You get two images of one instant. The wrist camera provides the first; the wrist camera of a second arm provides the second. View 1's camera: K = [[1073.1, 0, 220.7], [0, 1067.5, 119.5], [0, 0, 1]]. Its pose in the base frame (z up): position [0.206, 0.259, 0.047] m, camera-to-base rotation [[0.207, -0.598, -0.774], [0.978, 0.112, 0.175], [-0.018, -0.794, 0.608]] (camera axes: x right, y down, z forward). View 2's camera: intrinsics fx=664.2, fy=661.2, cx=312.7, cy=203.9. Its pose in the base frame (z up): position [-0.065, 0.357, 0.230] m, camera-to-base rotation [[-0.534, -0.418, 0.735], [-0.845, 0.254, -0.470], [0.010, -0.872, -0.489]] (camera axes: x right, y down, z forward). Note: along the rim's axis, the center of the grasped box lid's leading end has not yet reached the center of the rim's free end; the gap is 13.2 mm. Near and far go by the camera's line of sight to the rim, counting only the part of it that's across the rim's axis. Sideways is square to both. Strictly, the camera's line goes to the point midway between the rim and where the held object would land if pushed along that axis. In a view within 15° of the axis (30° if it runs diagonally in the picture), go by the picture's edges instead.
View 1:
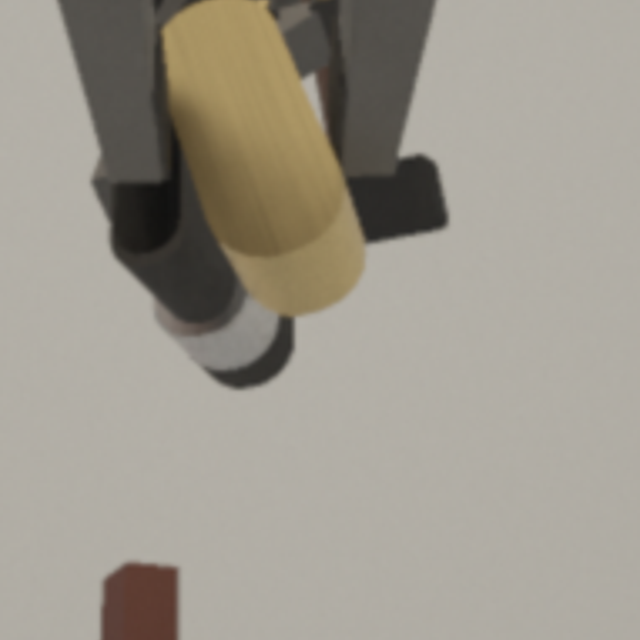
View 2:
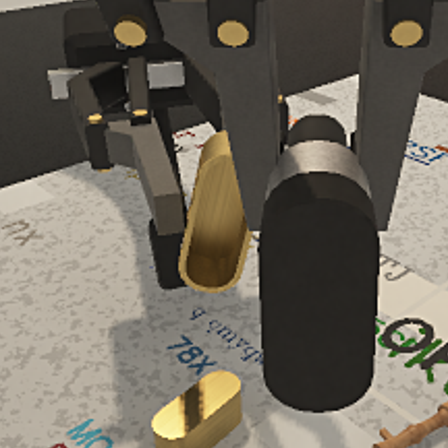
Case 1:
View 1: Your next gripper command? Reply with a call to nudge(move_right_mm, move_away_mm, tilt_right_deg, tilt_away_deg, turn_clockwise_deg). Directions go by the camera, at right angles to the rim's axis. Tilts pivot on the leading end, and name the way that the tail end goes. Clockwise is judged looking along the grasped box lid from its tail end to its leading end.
nudge(-14.2, 28.1, -4, 4, 15)

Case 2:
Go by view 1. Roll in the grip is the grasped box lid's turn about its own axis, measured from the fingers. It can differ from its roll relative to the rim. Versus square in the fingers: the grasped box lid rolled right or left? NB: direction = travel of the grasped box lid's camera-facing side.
Right

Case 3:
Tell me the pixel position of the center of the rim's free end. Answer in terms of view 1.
[147, 165]

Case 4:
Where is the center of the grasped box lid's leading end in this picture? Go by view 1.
[273, 185]

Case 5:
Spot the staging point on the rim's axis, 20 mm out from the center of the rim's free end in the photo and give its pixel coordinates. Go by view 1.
[97, 104]

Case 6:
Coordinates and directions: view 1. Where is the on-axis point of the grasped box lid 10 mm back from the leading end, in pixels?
[258, 151]

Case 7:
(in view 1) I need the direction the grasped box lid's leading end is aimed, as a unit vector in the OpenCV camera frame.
[0.25, 0.52, 0.82]

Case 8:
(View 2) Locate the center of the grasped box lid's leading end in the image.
[220, 227]

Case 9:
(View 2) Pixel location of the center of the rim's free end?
[317, 190]

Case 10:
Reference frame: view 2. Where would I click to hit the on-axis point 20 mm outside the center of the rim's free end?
[316, 158]

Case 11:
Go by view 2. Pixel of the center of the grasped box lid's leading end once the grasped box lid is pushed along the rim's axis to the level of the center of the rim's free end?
[214, 251]

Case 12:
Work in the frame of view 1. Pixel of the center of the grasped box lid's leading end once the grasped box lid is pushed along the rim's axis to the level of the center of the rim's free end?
[299, 225]

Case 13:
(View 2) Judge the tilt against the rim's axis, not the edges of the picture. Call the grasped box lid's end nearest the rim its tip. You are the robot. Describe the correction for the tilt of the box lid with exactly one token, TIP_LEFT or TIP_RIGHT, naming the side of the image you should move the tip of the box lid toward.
TIP_LEFT
